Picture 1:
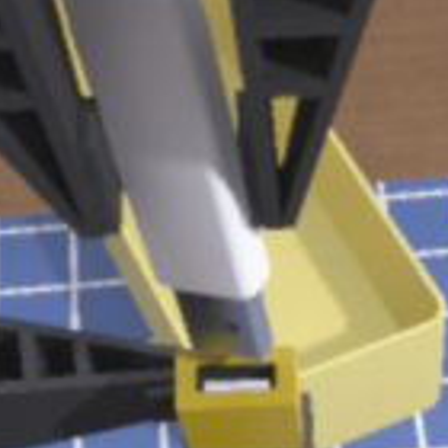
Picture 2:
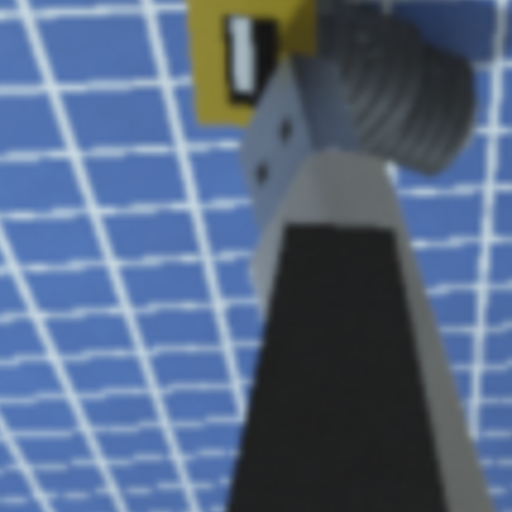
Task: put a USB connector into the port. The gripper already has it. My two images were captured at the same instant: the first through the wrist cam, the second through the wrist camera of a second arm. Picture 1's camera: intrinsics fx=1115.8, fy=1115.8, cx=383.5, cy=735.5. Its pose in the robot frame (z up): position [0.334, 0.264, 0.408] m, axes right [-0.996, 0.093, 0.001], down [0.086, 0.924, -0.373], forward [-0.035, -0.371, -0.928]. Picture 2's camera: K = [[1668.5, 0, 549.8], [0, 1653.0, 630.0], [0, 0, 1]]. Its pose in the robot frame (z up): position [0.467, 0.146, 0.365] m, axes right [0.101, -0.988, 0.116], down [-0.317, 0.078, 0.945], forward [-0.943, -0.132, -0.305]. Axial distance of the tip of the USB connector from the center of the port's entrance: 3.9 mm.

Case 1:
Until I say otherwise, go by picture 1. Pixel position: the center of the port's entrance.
[235, 377]

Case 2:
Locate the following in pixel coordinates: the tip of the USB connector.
[233, 346]

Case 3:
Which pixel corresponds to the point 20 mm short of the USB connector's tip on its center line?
[197, 226]

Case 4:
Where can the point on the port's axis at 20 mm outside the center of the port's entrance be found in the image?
[216, 288]

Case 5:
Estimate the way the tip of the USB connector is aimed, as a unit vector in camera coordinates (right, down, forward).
[0.12, 0.50, 0.86]

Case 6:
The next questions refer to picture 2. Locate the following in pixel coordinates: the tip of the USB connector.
[283, 104]

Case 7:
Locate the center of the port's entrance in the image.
[252, 64]

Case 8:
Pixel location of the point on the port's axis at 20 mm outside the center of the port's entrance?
[245, 266]

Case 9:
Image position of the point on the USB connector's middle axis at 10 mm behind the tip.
[309, 195]

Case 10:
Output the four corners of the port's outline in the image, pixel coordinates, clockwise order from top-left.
[221, 14], [280, 18], [281, 109], [227, 106]

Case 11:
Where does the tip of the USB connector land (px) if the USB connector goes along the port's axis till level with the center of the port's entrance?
[284, 66]

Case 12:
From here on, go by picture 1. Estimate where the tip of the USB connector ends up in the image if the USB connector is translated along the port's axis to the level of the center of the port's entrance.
[236, 362]

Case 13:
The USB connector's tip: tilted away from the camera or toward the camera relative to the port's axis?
Toward

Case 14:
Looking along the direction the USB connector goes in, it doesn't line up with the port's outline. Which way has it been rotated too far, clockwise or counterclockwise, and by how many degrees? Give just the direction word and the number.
clockwise 23

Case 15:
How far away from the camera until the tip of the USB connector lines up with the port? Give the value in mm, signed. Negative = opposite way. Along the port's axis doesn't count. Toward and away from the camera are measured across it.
-2.6

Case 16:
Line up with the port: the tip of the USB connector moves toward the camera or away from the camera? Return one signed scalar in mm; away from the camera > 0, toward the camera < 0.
-2.6

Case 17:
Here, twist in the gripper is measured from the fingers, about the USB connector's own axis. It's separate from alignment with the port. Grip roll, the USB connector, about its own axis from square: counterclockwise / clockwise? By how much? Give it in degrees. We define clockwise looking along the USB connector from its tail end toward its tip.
24° clockwise

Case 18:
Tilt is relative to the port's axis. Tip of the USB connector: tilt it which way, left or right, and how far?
4° to the left

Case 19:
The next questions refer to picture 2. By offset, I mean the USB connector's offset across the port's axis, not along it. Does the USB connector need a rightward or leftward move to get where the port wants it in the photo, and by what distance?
Leftward, 2.7 mm

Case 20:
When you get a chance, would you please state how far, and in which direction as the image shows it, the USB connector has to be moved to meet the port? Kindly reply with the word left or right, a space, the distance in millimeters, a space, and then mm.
left 2.7 mm
